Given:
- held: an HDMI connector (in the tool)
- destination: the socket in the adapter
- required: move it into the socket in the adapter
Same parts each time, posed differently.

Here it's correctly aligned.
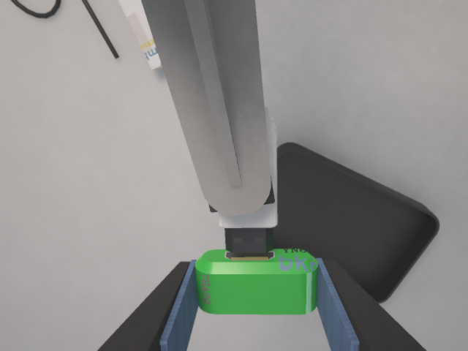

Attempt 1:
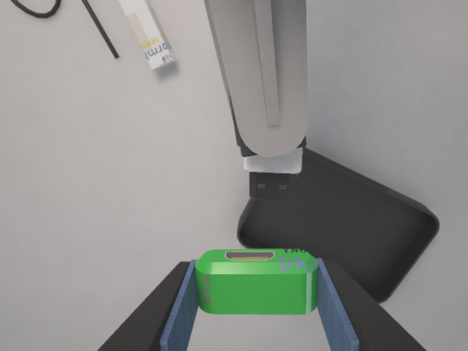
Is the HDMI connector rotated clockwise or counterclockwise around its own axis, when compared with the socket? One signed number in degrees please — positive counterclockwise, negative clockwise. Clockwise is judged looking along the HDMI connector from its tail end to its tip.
-7

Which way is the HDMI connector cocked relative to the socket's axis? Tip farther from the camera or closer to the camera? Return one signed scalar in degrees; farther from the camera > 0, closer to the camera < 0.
-1

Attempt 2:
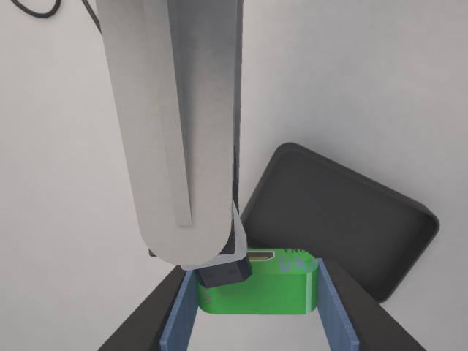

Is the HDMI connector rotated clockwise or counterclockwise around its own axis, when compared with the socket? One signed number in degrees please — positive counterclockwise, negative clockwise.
0

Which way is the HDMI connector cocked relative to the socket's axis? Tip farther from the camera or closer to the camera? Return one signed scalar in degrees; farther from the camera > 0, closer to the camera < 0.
12

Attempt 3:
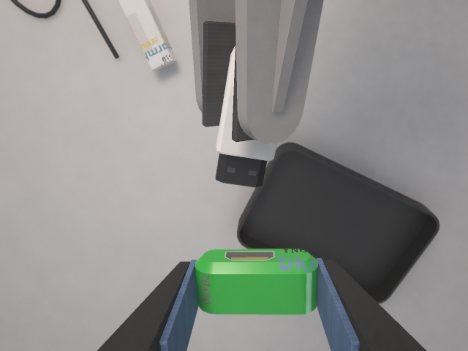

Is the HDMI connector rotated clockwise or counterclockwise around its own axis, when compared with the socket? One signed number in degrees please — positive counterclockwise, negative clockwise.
7

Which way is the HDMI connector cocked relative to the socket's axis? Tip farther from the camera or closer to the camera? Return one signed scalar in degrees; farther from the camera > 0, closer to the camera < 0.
0

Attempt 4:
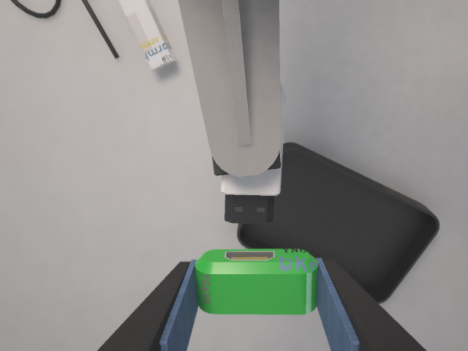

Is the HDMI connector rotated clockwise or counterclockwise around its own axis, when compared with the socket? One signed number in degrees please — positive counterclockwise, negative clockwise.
4

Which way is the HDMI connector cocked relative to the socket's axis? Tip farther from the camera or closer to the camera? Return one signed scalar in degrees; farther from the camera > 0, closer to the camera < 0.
-5

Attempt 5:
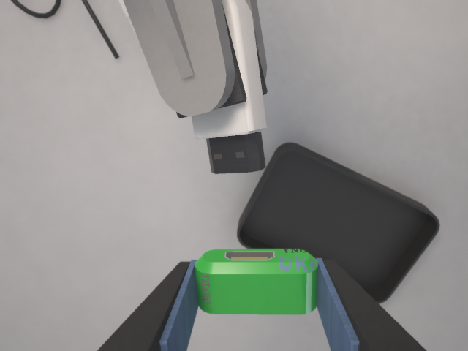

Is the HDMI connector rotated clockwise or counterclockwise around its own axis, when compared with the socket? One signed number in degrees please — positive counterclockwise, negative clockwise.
-26

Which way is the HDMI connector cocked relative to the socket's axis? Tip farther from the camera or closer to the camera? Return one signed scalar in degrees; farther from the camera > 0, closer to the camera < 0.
-8
